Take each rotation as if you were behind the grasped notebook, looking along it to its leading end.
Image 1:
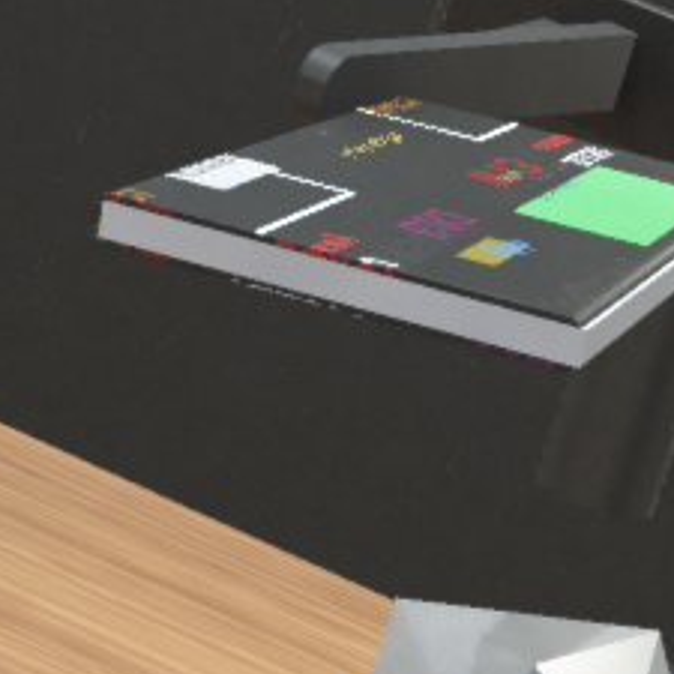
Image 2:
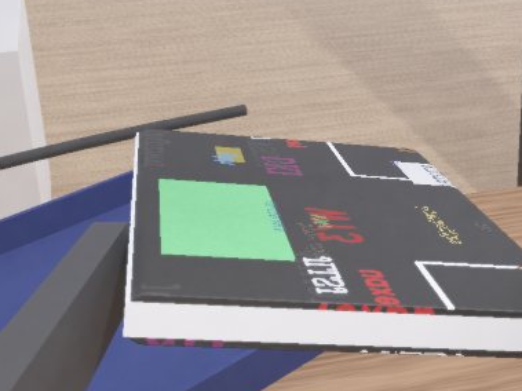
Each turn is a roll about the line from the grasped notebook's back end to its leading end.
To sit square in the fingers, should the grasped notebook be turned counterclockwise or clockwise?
counterclockwise

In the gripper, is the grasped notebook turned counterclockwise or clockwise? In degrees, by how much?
clockwise, 7°
